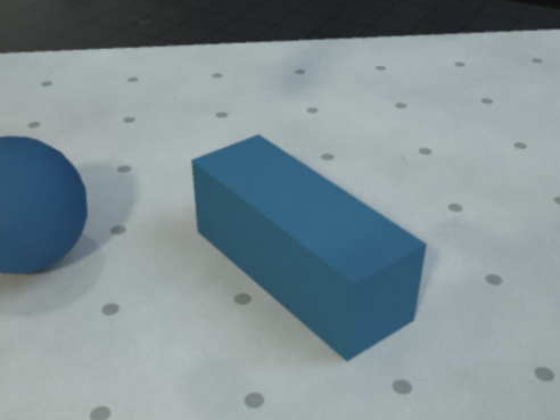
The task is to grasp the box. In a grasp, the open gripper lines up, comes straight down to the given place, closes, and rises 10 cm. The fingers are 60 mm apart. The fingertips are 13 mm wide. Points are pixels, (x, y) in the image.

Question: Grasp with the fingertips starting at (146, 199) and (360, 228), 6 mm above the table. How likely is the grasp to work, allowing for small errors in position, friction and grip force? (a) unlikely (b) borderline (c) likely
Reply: a
